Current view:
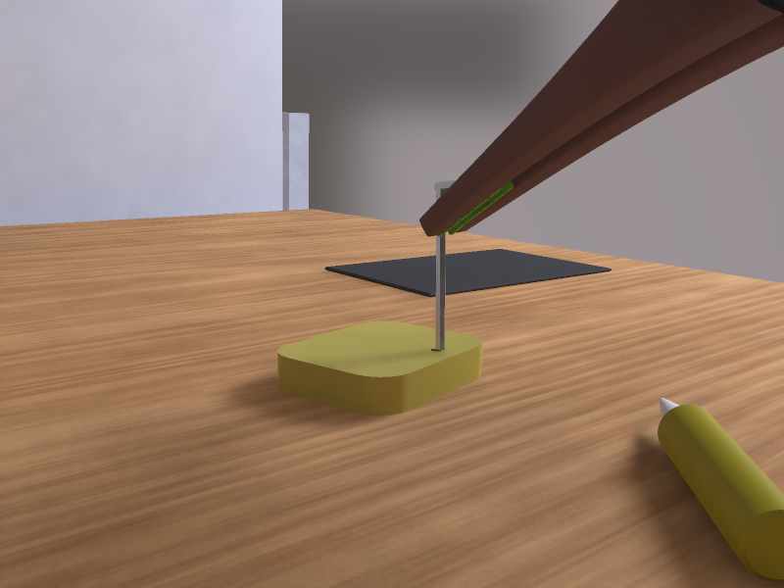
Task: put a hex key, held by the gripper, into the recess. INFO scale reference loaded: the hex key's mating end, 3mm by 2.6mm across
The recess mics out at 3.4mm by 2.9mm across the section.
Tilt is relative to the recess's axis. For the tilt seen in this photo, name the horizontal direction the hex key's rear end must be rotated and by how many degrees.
Right, 1.9°

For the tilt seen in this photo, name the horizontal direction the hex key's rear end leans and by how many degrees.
Left, 1.9°

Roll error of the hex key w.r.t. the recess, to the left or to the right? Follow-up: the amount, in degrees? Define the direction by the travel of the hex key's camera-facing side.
Hard to tell from this view: probably between 27.0 degrees left and 19.0 degrees right. A closer look or another angle would help.

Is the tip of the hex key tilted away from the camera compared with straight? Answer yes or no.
no

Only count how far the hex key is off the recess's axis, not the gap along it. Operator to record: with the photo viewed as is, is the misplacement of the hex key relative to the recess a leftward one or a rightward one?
Rightward

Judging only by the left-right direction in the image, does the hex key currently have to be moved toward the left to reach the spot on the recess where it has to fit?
Yes

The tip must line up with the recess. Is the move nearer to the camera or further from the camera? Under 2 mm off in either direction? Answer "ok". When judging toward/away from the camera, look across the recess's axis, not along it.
ok
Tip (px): (440, 349)
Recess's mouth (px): (435, 350)
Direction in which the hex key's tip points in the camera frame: [0.00, 1.00, 0.03]
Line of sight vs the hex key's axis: 84.3 degrees
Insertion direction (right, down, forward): [-0.02, 0.98, 0.20]

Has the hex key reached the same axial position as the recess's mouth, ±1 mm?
Yes
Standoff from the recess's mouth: 0 mm
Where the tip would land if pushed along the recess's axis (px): (440, 351)
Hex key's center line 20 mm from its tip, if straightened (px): (442, 283)
